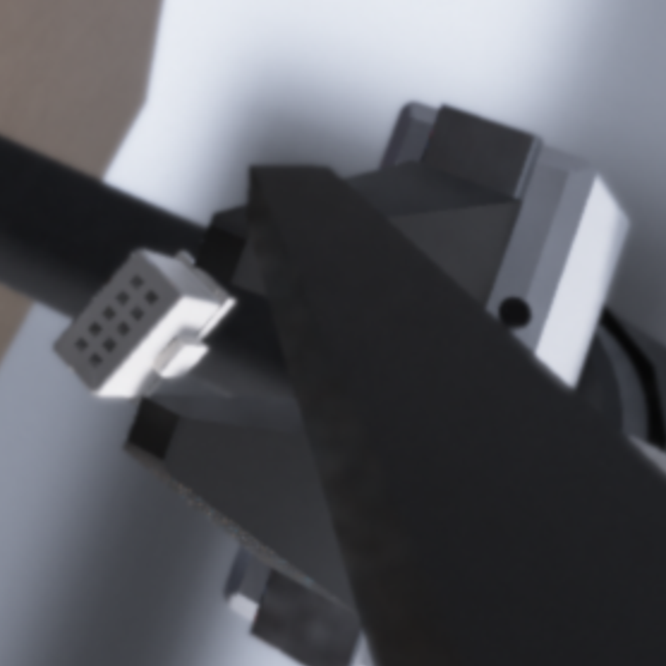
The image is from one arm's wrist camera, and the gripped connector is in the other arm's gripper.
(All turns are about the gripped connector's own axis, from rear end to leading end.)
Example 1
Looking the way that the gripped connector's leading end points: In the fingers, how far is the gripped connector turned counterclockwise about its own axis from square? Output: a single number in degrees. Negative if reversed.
+21
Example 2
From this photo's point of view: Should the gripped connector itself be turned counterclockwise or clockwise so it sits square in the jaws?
counterclockwise
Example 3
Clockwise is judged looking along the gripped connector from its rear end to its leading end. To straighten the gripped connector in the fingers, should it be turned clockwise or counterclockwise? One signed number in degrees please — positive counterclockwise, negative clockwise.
-21
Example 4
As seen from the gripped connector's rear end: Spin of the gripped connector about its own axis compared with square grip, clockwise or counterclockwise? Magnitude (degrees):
21° counterclockwise
